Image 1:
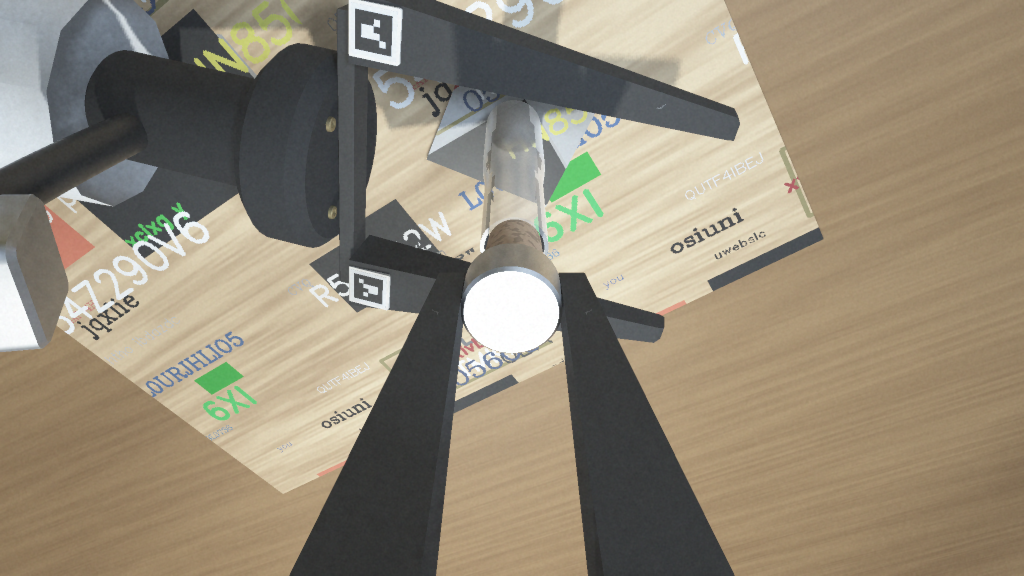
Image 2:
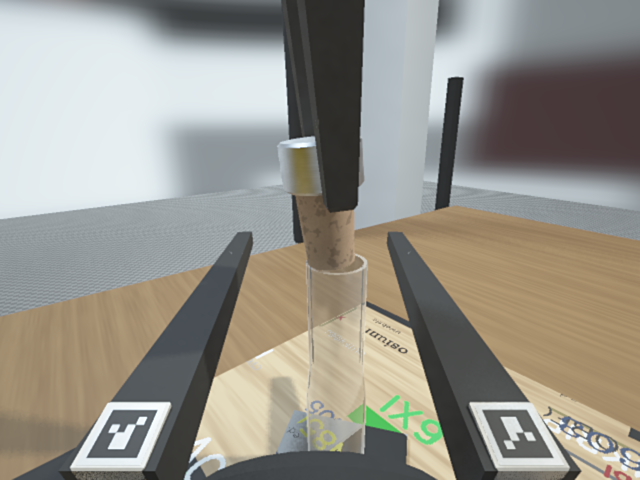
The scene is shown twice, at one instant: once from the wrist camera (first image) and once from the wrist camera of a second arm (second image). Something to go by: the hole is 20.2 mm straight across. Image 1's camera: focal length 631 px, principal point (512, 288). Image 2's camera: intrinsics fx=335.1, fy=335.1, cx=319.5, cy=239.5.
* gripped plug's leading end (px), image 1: (514, 243)
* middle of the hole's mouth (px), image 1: (514, 247)
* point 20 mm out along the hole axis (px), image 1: (514, 281)
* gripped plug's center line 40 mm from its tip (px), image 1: (511, 306)
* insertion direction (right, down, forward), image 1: [0.00, -0.57, 0.82]
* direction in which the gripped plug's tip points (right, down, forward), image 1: [0.02, -0.49, 0.87]
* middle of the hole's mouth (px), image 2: (336, 262)
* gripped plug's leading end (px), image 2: (331, 259)
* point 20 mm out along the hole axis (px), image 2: (336, 209)
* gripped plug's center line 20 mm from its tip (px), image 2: (326, 208)
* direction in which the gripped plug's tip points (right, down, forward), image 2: [0.10, 0.93, 0.36]
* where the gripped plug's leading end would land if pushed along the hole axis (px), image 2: (331, 262)
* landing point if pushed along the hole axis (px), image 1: (514, 242)
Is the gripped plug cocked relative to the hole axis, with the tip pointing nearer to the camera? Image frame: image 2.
no
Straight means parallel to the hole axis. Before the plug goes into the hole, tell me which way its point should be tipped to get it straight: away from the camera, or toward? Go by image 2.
Toward
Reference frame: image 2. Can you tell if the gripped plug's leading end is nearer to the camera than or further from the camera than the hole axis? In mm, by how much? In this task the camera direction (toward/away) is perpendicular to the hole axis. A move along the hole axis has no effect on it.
nearer, 0.3 mm
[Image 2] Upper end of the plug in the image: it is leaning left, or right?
left
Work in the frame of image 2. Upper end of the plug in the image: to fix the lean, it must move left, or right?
right
